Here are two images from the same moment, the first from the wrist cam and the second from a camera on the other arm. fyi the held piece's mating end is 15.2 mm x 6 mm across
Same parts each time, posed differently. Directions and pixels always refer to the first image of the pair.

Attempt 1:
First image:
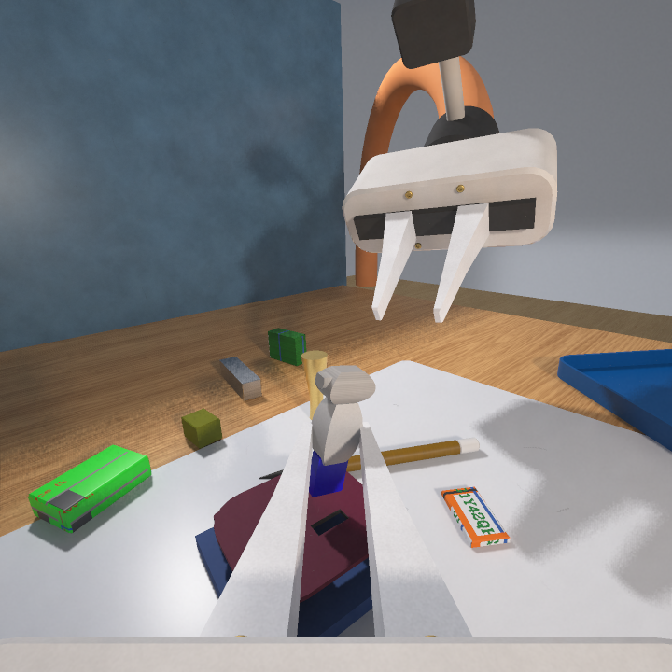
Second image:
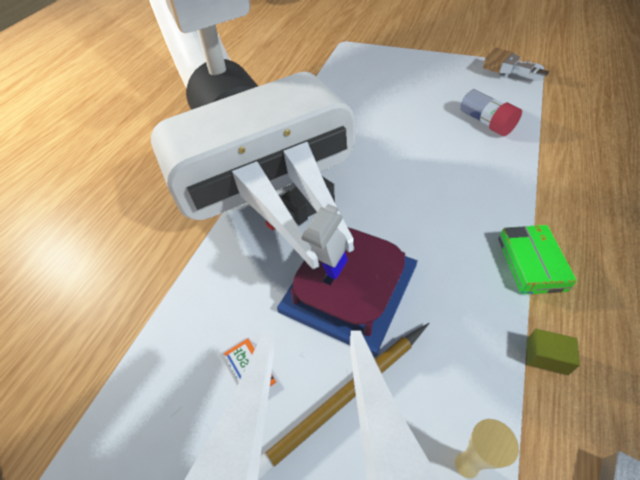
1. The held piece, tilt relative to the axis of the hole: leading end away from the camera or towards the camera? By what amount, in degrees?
3° towards

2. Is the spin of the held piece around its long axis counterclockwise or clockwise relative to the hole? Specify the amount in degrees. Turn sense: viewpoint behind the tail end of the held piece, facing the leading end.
5° clockwise
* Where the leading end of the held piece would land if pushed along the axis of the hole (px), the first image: [325, 512]

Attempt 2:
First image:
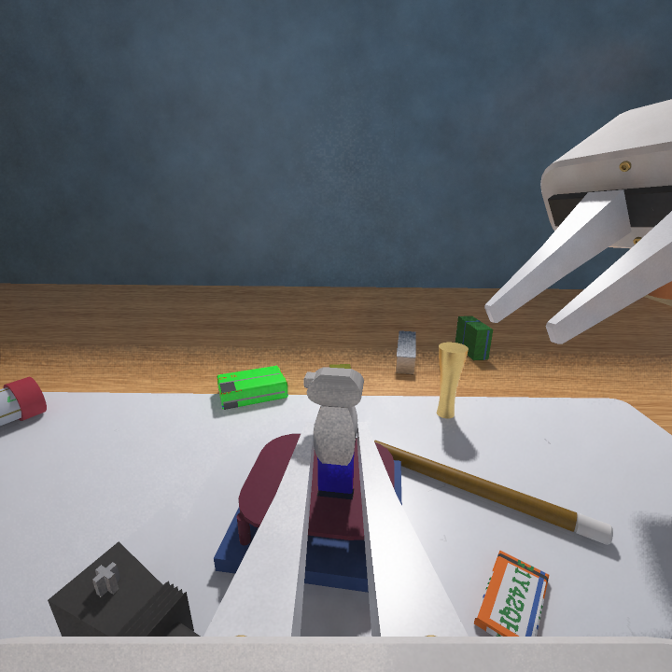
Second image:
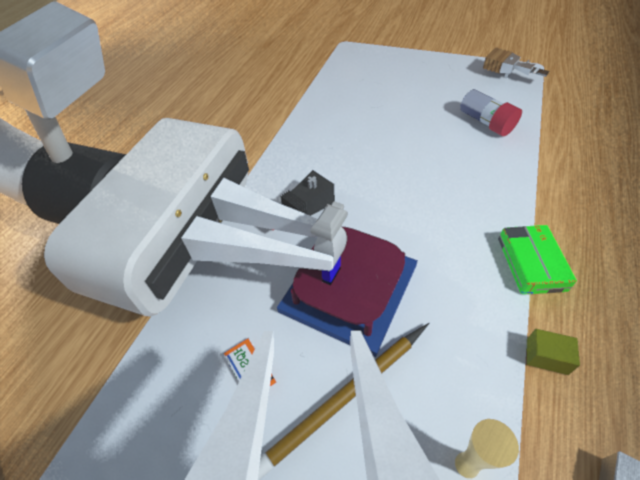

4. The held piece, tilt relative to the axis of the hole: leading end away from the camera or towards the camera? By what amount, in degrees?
0°

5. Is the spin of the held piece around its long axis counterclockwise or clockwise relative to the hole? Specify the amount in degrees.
0°
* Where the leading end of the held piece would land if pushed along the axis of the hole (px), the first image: [335, 491]

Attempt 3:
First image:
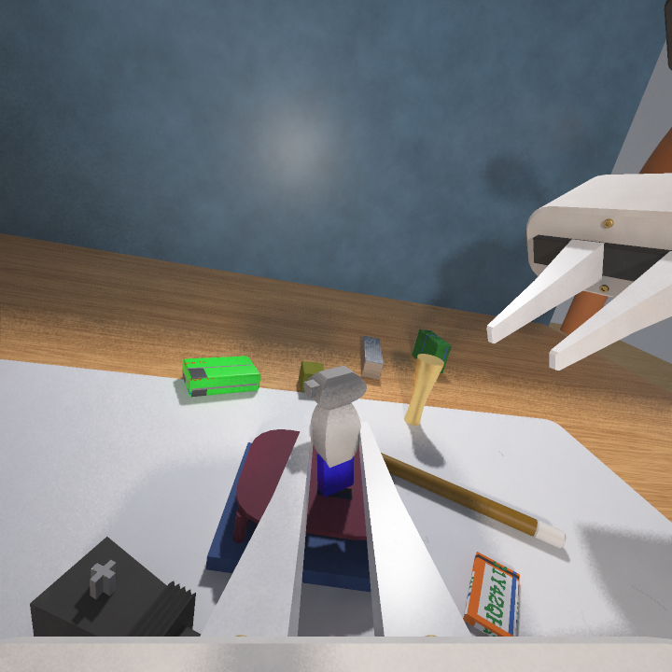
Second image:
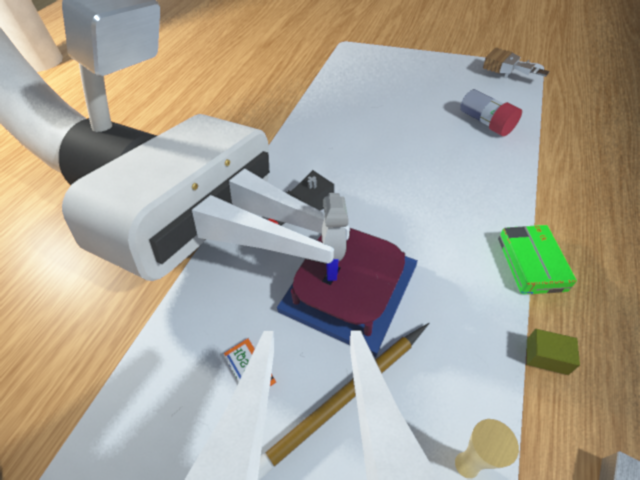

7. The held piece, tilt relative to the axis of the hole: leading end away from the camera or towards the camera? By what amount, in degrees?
3° away

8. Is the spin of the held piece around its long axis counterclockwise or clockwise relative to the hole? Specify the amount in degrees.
30° counterclockwise
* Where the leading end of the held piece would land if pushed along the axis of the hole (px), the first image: [334, 491]

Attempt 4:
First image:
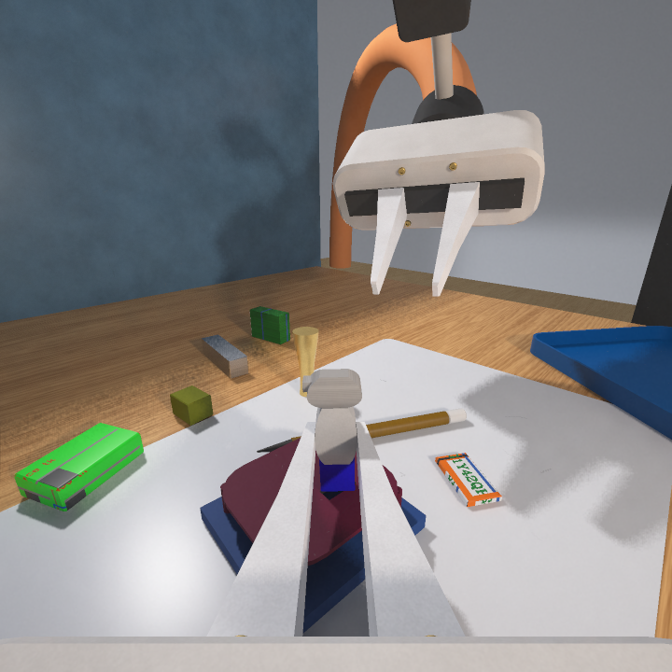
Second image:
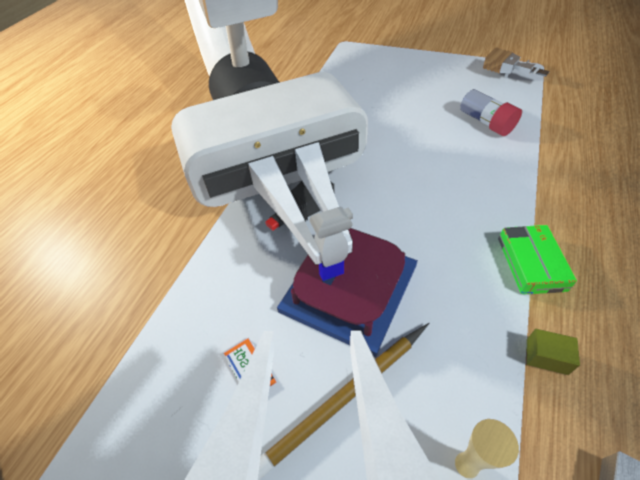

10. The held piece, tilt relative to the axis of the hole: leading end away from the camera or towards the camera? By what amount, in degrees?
1° away

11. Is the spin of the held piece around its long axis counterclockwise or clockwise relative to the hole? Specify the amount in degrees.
40° clockwise
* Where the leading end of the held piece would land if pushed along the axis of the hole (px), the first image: [337, 487]

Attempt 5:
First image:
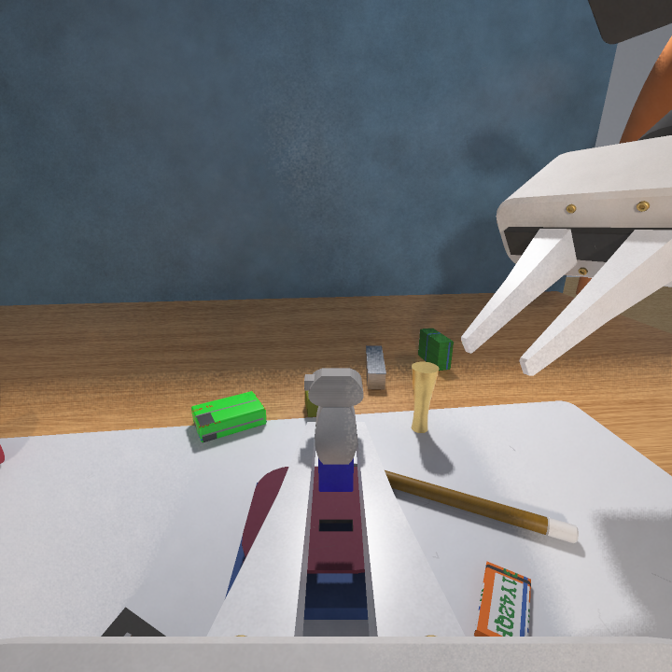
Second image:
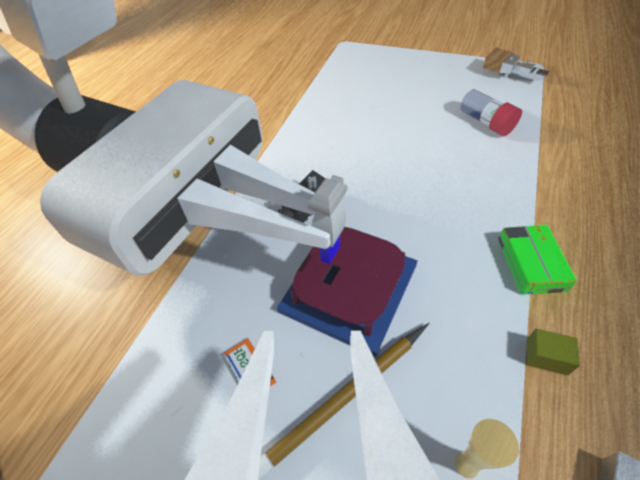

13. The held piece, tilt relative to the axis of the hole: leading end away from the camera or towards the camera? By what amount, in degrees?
0°

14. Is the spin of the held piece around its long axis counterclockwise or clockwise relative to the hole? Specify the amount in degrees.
0°
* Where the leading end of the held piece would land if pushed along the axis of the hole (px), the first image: [336, 525]

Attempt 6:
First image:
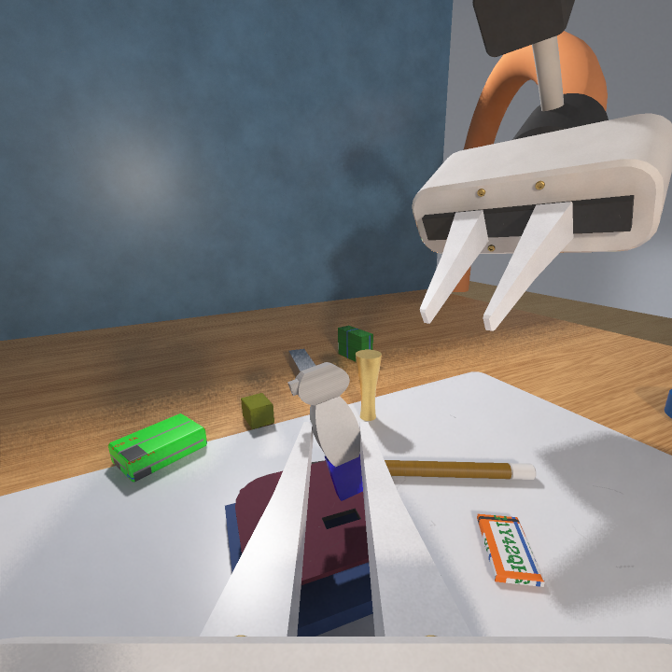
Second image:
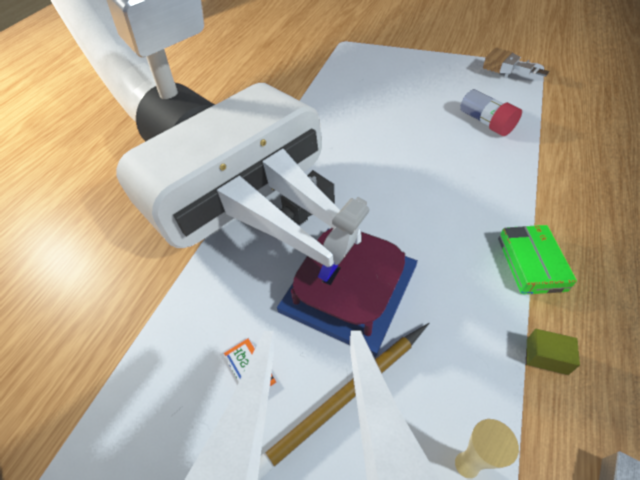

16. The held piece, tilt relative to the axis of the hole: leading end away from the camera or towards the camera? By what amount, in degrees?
8° towards

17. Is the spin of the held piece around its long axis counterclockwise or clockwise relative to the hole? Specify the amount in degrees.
2° clockwise
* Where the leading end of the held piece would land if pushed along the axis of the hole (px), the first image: [354, 513]
